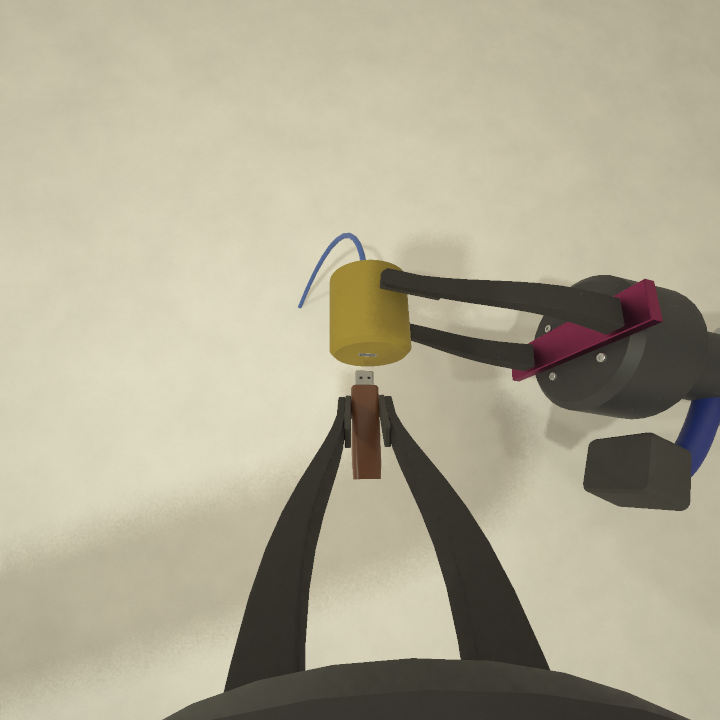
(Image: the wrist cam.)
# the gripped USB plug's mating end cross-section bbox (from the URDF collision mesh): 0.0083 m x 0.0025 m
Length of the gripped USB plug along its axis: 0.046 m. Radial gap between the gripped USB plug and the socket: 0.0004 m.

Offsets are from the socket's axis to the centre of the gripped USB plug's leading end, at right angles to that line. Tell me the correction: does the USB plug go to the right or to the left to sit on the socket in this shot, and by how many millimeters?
To the right, 1.8 millimeters

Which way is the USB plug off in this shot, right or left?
It's off to the left.

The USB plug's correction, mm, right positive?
1.8 mm

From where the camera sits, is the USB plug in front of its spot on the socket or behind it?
in front

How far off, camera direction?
11.4 mm too close to the camera.
